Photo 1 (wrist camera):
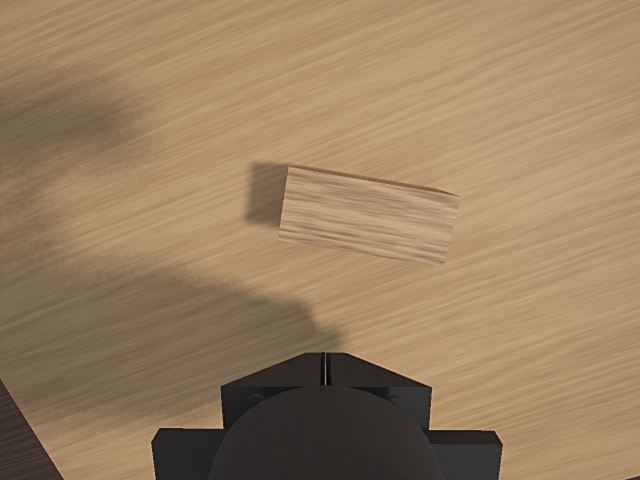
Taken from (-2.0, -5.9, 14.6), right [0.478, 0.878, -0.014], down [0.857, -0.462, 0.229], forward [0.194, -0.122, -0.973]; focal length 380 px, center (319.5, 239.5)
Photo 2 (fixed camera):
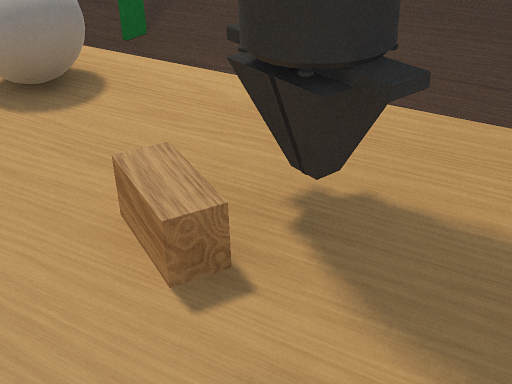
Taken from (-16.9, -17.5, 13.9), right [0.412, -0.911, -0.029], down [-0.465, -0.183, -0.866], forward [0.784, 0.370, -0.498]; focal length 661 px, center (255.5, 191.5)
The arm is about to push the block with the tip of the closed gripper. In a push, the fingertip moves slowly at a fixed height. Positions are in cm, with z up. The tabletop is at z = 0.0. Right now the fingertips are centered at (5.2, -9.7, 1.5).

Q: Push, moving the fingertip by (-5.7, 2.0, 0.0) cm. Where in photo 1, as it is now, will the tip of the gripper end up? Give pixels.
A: (296, 212)

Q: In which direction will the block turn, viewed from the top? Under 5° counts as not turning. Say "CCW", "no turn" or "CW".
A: CW
